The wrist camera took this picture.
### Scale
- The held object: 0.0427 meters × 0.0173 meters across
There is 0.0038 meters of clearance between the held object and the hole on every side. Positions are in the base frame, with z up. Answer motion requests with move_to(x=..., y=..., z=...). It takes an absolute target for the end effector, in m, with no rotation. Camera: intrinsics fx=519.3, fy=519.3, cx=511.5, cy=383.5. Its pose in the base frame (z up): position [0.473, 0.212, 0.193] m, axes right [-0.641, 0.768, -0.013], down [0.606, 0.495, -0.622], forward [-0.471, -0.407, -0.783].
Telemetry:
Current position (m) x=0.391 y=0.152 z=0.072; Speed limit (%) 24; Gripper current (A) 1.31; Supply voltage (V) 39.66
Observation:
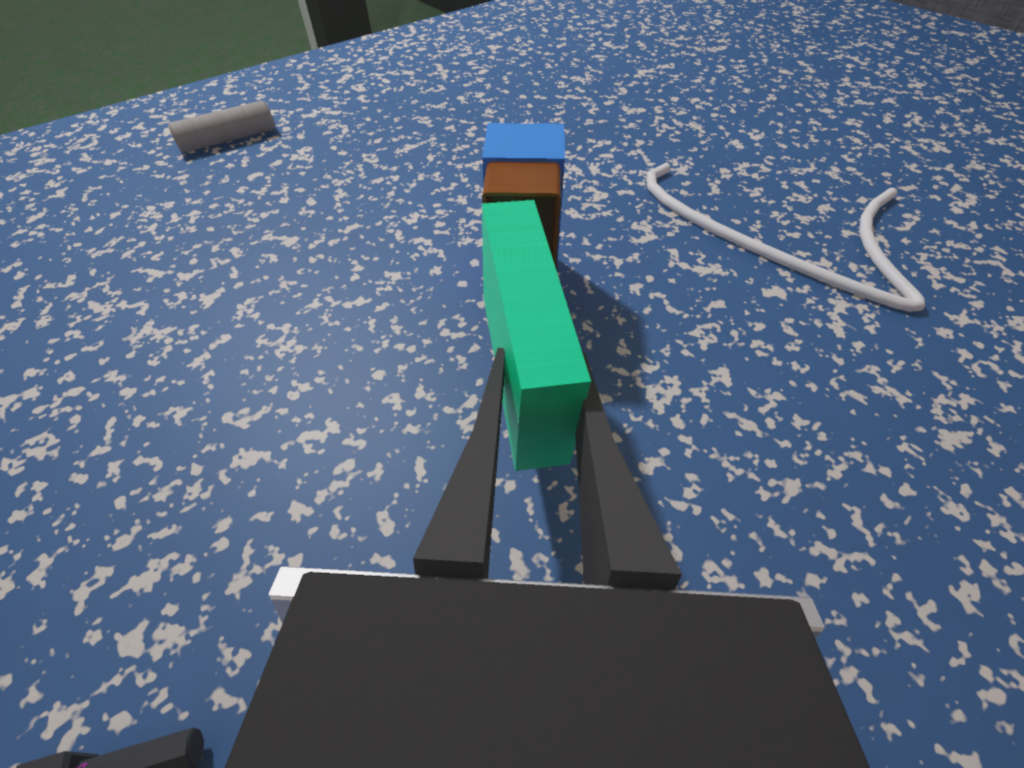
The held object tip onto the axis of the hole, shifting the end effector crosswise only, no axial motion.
move_to(x=0.388, y=0.156, z=0.063)
